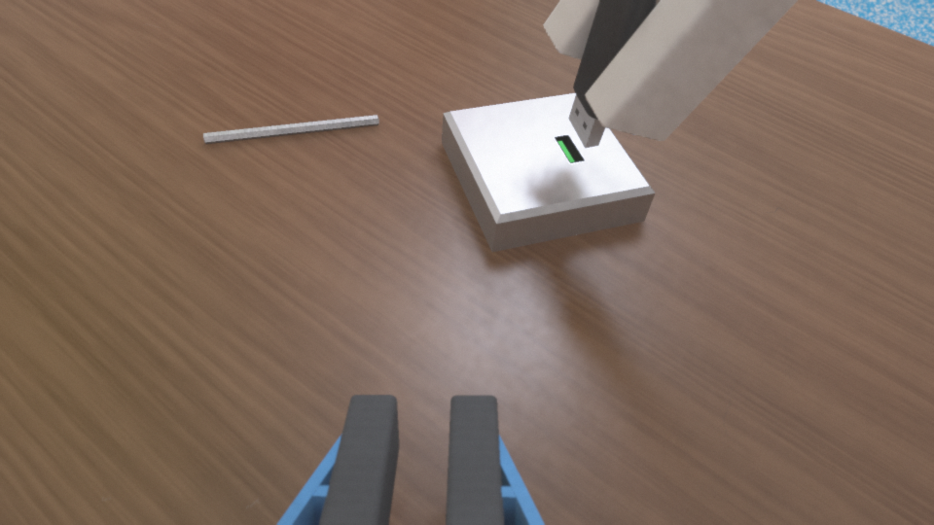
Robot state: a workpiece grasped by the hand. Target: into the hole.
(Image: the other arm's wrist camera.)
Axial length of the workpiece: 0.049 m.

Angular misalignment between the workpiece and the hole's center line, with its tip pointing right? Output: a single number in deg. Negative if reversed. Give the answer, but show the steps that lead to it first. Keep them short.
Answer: Tip at (583, 132)
30 mm back along its center line: (613, 46)
If it were straight, that would be at (607, 37)
The difference has a component of 7.7 px right
At about 4.07 px/mm, that's 7.7 / 4.07 = 1.9 mm
Its top leans asin(1.9 / 30) = 4° that way, so its tip points left
Answer: -4
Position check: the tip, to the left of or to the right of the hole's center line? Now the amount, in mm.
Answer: 2.8 mm right
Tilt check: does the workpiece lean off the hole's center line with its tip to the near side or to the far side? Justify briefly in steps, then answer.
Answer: Tip at (583, 132)
30 mm back along its center line: (613, 46)
If it were straight, that would be at (607, 37)
The difference has a component of 6.6 px to the near side
At about 2.16 px/mm, that's 6.6 / 2.16 = 3.1 mm
Its top leans asin(3.1 / 30) = 6° that way, so its tip points to the far side
Answer: far side
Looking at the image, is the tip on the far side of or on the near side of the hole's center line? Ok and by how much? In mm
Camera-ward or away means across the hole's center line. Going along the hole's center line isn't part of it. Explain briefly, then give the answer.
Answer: Tip at (583, 132), hole at (569, 148)
Gap along the axis ≈ 10.7 mm
Pushed straight in, it lands at (575, 160)
Its miss has a component of 10.3 px to the near side
Scale that way ≈ 2.18 px/mm
Offset = 10.3 / 2.18 = 4.7 mm
Answer: 4.7 mm to the near side
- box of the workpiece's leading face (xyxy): [567, 116, 599, 149]
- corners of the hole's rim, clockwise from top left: (553, 137), (568, 134), (585, 161), (570, 163)
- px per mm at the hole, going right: 3.4
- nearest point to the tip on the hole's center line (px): (576, 120)
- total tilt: 7°
